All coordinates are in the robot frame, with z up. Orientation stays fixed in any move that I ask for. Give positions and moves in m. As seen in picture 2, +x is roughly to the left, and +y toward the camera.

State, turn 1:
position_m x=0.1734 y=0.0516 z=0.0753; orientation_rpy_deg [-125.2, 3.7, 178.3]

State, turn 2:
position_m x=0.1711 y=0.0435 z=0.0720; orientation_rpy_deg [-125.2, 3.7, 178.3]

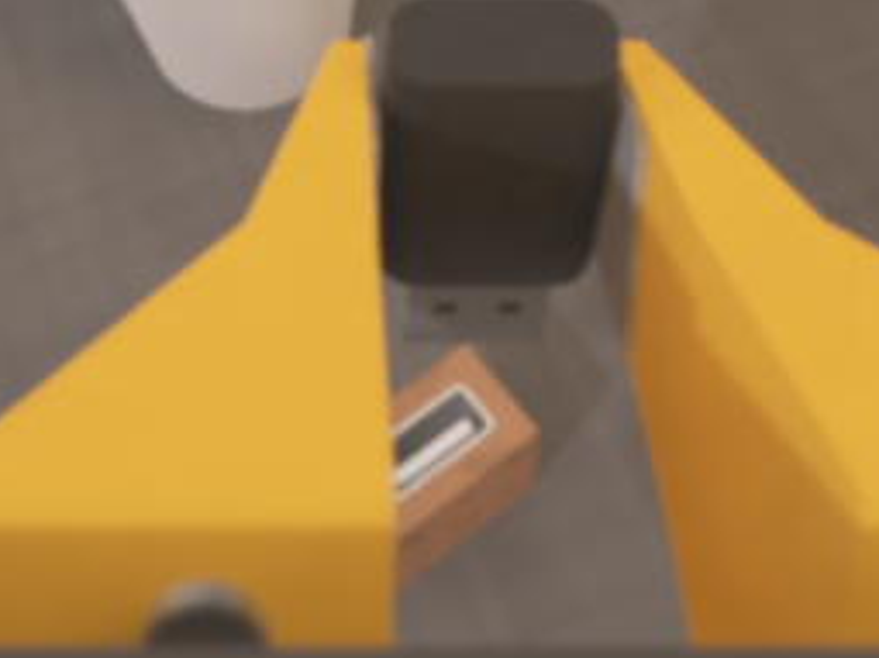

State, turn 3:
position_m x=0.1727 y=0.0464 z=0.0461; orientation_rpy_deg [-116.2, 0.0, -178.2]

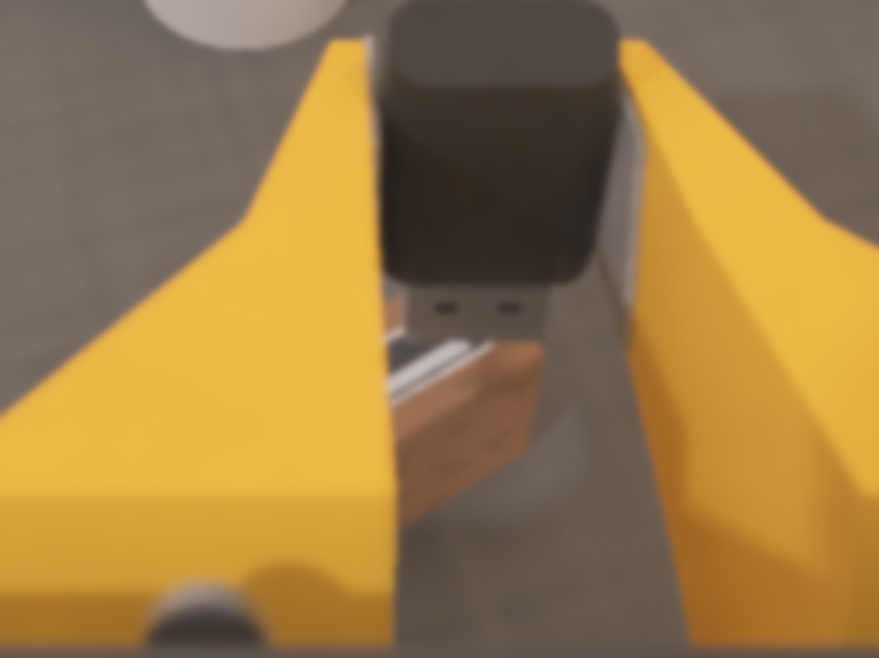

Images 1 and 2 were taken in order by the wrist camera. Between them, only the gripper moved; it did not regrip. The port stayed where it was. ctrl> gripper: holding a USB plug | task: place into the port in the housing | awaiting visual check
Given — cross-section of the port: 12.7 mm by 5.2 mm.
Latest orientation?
[-116.2, 0.0, -178.2]
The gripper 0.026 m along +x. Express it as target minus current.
x=0.0260 y=0.0000 z=0.0000
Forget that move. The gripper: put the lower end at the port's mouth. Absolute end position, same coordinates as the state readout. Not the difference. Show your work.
Now at x=0.1727 y=0.0464 z=0.0461
Move by x=0.0044 y=-0.0012 z=-0.0081
x: 0.1727 + 0.0044 = 0.1771
y: 0.0464 - 0.0012 = 0.0452
z: 0.0461 - 0.0081 = 0.0380
Answer: x=0.1771 y=0.0452 z=0.0380
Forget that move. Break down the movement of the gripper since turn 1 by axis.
x=-0.0007 y=-0.0052 z=-0.0292
